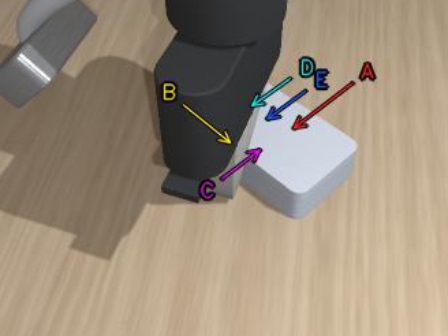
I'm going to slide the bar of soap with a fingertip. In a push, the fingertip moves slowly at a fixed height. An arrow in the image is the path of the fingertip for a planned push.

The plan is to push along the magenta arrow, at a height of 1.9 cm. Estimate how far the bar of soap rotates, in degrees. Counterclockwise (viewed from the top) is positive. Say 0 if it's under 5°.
0
